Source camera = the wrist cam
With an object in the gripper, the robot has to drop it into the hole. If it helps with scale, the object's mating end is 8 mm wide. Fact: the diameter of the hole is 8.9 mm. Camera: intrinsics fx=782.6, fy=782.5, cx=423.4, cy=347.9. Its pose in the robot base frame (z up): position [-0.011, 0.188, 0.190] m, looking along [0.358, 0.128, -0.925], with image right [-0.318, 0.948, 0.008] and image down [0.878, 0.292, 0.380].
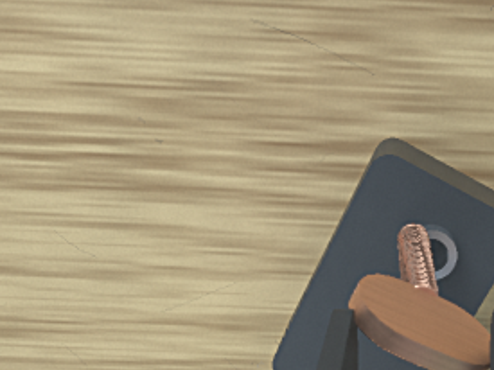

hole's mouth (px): (431, 255)
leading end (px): (413, 237)
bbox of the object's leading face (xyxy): [397, 223, 428, 251]
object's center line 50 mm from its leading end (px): (426, 348)
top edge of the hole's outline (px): (431, 238)
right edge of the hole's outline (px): (448, 255)
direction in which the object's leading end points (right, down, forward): [-0.07, -0.55, 0.83]
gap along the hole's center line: 3 mm
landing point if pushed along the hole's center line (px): (413, 234)

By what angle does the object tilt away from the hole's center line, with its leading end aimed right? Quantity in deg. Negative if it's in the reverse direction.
-3.3

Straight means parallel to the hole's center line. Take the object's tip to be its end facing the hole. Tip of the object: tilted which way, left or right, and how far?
3.3° to the left

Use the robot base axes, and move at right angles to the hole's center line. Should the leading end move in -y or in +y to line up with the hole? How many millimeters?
+y, 6 mm

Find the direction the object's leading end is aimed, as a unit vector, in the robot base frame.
[-0.17, -0.12, -0.98]

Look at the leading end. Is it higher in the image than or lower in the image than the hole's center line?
higher

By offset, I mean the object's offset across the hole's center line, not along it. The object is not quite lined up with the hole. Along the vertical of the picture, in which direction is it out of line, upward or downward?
Upward

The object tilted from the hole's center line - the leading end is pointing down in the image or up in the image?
up

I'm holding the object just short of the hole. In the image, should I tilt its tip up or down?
Down

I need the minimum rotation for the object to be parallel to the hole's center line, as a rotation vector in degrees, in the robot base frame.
[7, -10, 0]

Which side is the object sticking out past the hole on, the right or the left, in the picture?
left
